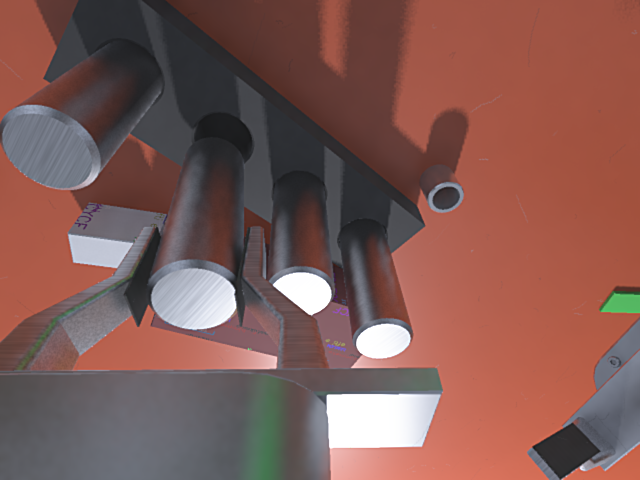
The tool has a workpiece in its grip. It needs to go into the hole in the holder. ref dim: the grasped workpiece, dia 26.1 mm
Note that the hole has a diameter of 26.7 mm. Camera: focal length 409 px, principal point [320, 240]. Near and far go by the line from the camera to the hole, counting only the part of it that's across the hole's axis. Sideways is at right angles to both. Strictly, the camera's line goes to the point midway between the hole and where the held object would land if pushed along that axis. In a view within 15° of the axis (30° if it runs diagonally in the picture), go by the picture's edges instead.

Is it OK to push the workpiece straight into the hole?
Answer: Not yet. Swing the workpiece's back end 4° left and 5° farther from the camera, pivoting on its leading end. Shift the workpiece 0.66 cm closer to the camera. Then push it straight in.
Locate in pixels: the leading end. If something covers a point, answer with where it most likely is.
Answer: [214, 163]
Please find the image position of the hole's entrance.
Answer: [223, 141]
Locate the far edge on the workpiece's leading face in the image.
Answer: [208, 184]
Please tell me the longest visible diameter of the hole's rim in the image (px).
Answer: 60 px
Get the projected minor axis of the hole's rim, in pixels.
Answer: 52 px
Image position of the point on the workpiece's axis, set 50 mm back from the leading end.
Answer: [206, 223]
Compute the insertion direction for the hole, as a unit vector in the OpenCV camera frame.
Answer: [-0.05, -0.62, 0.78]
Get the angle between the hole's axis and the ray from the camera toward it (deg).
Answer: 27°
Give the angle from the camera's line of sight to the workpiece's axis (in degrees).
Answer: 25°
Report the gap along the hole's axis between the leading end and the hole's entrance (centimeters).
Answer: 1.01 cm
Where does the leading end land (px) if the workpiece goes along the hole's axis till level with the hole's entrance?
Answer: [218, 153]
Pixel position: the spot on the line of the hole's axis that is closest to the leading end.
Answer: [219, 151]
